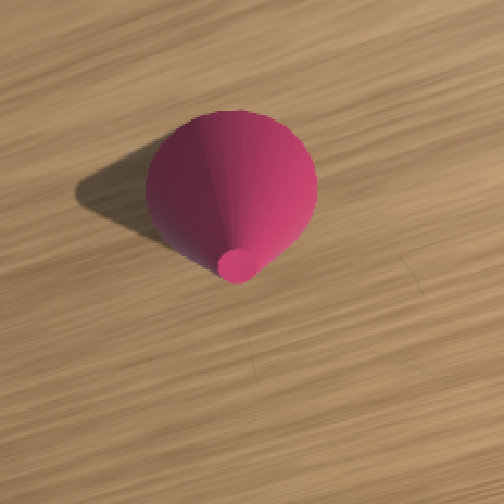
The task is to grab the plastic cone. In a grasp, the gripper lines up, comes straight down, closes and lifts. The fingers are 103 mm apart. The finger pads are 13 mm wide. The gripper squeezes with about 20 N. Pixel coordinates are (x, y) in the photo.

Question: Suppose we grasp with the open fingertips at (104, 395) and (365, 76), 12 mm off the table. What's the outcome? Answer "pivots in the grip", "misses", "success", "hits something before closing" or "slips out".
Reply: success
